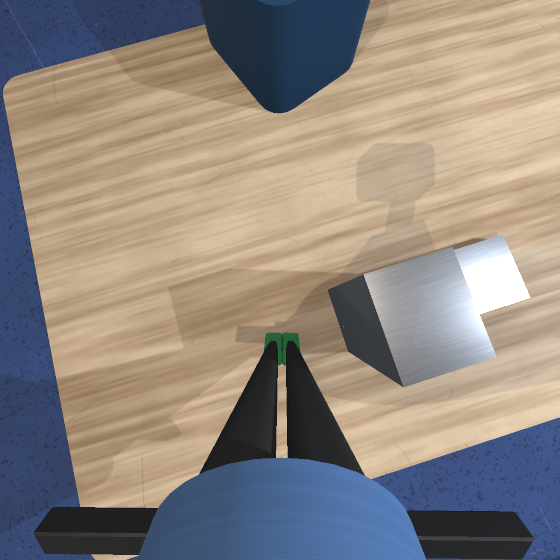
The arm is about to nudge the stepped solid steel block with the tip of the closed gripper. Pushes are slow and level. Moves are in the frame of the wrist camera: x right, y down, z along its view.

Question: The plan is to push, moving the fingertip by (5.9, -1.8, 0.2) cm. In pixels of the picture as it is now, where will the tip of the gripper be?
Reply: (378, 309)

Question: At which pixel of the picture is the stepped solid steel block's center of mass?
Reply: (405, 305)

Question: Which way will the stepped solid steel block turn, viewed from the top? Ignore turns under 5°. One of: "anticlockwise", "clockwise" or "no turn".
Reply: no turn

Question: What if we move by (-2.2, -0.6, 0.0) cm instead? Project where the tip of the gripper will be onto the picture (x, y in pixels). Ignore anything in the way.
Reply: (245, 329)

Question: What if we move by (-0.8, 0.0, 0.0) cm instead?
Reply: (268, 339)
